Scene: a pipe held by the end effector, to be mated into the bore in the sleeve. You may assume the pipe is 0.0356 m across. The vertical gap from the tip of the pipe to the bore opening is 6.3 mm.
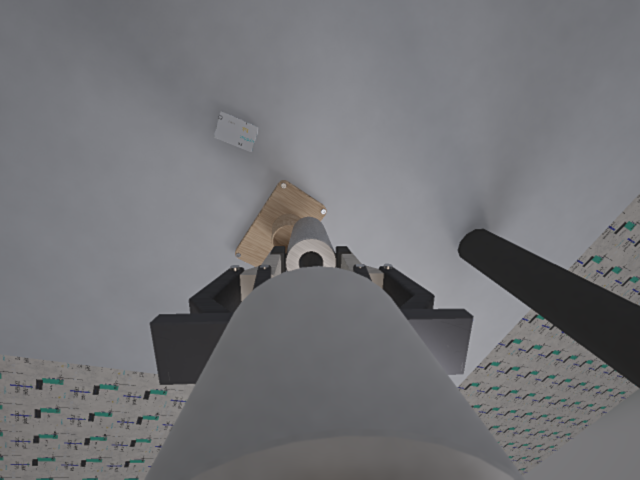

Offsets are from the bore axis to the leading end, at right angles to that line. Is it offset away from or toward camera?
Toward
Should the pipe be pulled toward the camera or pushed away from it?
pushed
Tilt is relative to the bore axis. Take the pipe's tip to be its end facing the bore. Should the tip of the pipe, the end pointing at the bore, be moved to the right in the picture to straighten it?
No
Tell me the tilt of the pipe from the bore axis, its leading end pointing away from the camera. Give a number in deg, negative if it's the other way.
13
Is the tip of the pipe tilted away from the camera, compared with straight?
Yes
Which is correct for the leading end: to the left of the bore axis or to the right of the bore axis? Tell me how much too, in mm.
21 mm right
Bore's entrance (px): (290, 241)
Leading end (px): (308, 233)
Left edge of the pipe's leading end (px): (292, 236)
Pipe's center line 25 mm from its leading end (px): (309, 238)
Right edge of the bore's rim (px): (307, 238)
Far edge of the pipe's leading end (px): (311, 248)
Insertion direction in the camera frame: [-0.16, -0.42, 0.89]
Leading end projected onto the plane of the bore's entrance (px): (308, 230)
